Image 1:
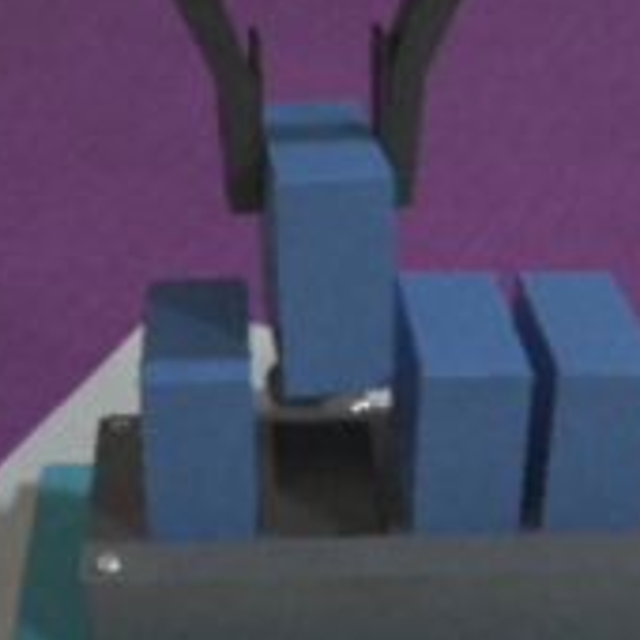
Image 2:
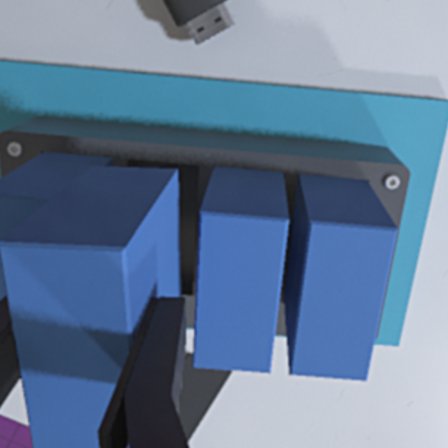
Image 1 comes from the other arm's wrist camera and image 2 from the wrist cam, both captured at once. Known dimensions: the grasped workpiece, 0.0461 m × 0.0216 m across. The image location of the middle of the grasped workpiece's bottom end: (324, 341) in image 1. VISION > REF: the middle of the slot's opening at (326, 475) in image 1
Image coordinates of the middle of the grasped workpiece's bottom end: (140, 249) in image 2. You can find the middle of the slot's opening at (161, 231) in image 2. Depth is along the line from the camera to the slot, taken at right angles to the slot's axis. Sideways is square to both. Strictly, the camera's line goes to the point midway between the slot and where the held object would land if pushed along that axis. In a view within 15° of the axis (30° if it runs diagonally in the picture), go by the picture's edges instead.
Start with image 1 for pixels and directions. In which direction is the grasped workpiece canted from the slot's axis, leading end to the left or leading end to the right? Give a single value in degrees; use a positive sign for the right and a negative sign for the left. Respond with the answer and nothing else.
1.7

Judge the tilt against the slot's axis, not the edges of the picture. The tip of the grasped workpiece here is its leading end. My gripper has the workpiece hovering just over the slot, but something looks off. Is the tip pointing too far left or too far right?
Too far right.

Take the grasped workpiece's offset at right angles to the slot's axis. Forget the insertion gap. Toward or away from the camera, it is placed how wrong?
Too far away from the camera

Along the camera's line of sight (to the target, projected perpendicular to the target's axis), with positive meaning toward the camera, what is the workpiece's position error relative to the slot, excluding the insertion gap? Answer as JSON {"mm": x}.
{"mm": -7}

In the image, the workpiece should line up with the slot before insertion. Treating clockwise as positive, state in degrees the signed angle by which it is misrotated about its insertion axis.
-3.5°
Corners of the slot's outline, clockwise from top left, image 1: (270, 421), (368, 419), (389, 536), (279, 539)
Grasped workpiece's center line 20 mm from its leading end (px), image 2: (117, 288)
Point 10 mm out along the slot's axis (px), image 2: (155, 244)
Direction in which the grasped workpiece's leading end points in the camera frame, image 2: [0.05, -0.34, 0.94]
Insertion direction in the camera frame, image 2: [0.02, -0.34, 0.94]
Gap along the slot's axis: 29 mm
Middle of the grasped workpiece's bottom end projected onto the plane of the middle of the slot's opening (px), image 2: (161, 210)
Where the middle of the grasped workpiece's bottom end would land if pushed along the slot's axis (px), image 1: (323, 457)

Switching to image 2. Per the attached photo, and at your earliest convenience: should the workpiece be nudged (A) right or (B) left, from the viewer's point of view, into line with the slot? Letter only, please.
A

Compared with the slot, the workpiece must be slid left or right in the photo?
Right
